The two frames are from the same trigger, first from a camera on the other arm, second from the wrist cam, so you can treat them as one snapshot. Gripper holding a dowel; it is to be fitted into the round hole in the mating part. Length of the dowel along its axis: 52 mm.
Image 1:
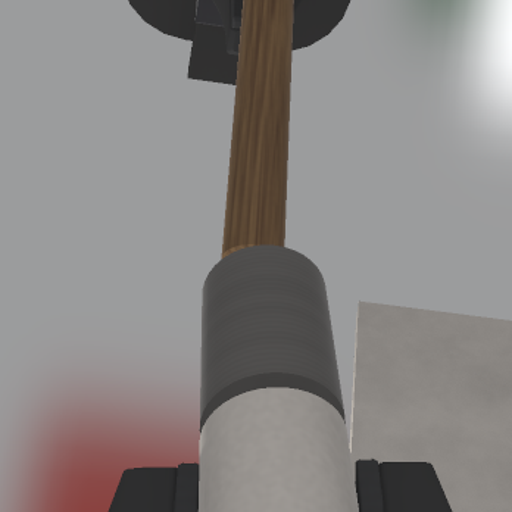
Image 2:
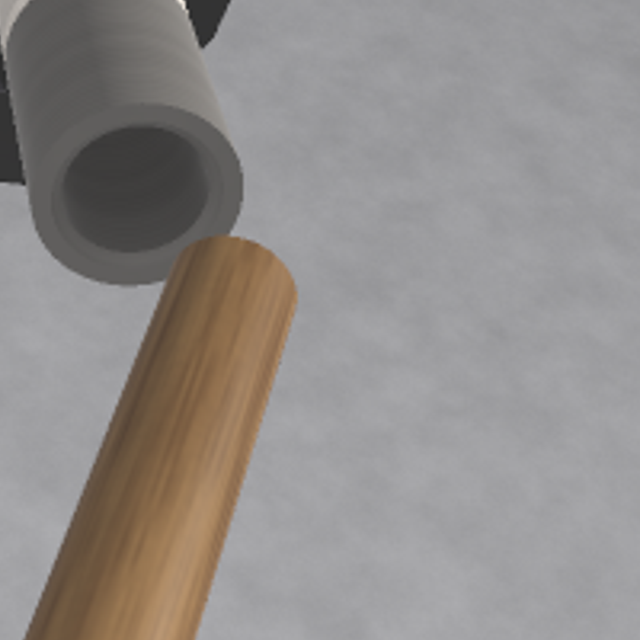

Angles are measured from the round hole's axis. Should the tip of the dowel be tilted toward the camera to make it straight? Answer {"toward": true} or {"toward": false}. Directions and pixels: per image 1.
{"toward": true}

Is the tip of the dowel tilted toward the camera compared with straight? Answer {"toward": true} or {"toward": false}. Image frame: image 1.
{"toward": false}

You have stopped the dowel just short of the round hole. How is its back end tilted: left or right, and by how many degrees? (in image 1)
Right, 6°

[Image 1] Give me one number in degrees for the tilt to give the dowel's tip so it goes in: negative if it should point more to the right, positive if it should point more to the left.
-6°

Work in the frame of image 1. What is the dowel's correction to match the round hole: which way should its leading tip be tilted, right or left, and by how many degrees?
Right, 6 degrees

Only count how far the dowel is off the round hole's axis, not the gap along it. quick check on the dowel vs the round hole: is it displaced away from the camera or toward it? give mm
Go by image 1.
away from the camera, 3.7 mm

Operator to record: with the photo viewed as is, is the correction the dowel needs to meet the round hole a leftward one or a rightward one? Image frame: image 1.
Rightward
